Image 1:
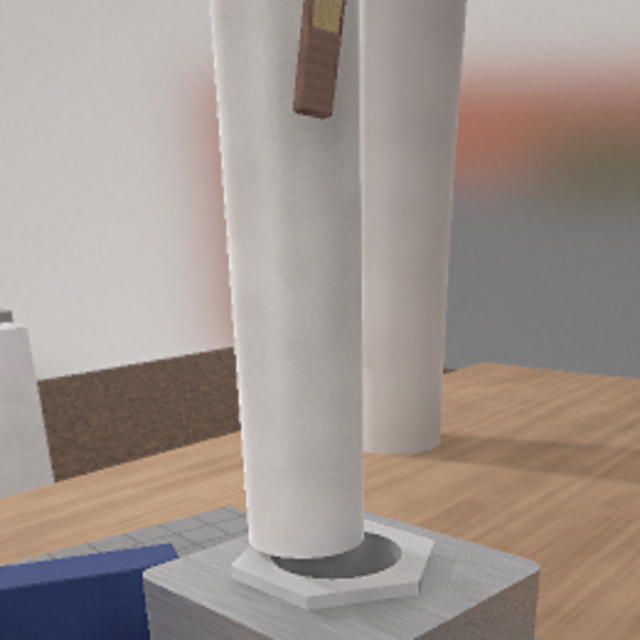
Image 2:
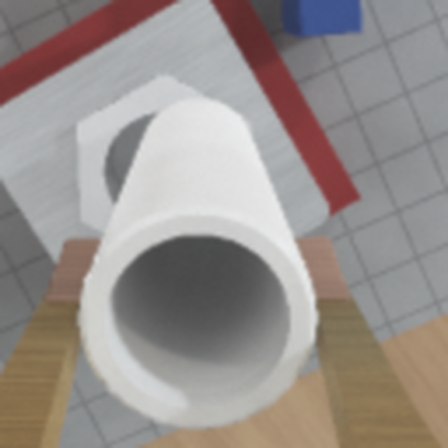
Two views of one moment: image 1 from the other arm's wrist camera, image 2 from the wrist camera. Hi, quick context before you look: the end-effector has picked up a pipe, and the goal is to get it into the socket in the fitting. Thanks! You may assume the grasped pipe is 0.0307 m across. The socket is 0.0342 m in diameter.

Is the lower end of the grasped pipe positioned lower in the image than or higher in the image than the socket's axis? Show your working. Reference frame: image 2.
Tip at (197, 153), socket at (164, 172)
Gap along the axis ≈ 1.9 mm
Pushed straight in, it lands at (197, 152)
Its miss has a component of 19.8 px toward the top of the picture
Scale that way ≈ 3.5 px/mm
Offset = 19.8 / 3.5 = 5.7 mm
Answer: Higher
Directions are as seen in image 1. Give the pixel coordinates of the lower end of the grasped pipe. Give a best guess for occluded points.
(307, 536)
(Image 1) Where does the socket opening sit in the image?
(336, 552)
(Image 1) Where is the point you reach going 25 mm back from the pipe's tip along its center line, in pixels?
(303, 444)
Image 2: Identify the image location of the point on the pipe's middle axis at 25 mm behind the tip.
(197, 170)
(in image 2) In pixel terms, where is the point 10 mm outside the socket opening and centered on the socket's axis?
(163, 179)
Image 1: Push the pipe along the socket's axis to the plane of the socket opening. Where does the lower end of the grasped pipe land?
(307, 542)
